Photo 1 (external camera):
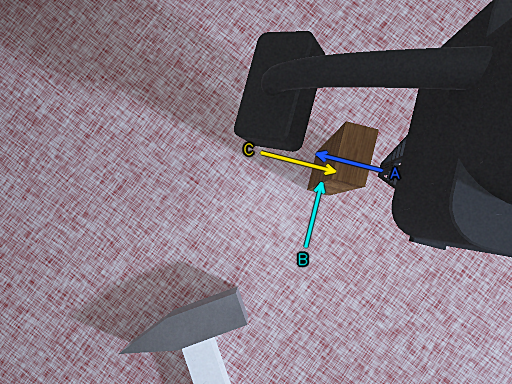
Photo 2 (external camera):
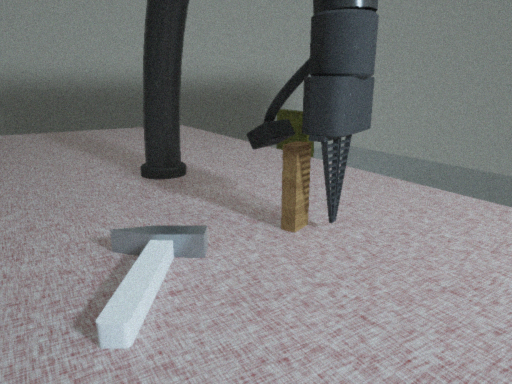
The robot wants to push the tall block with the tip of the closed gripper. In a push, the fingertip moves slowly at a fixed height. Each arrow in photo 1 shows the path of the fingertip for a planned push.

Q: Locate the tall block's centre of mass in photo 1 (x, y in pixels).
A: (335, 165)
